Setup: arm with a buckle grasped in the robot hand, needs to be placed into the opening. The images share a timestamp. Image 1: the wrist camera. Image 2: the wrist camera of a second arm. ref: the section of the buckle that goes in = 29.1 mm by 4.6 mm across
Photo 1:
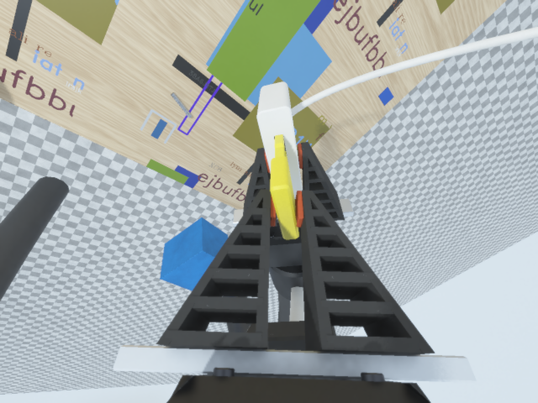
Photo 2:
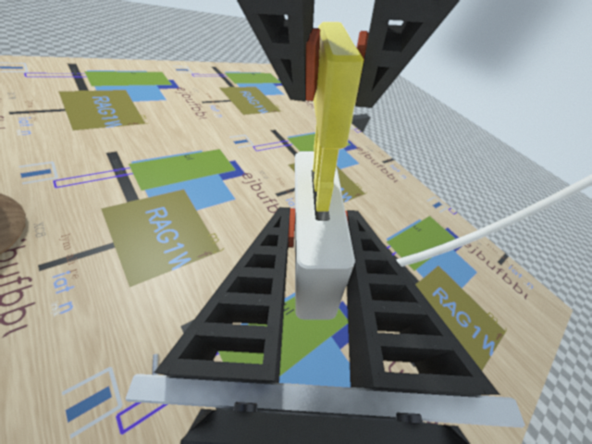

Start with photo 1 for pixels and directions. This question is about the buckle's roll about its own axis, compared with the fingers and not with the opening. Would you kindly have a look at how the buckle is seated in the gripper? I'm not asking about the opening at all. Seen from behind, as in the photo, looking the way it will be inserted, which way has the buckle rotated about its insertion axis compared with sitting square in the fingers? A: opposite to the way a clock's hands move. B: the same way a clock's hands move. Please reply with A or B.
A
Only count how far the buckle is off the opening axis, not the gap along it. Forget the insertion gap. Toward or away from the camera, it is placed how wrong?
Too much toward the camera
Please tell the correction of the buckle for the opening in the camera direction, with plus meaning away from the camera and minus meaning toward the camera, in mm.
+2.4 mm
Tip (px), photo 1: (282, 155)
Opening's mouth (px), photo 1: (282, 158)
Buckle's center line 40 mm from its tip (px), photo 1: (285, 202)
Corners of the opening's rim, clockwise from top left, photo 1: (273, 136), (283, 134), (290, 177), (282, 179)
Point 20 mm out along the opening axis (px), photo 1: (283, 179)
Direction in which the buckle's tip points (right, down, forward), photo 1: [0.02, -0.69, 0.72]
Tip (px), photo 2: (320, 187)
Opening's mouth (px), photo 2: (319, 192)
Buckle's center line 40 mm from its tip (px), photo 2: (333, 75)
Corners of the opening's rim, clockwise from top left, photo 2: (310, 169), (323, 169), (330, 220), (315, 220)
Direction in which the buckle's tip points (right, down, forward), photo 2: [-0.01, 0.66, 0.75]
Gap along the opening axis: 0.6 mm
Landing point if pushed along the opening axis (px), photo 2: (320, 188)
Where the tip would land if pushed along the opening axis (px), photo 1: (282, 154)
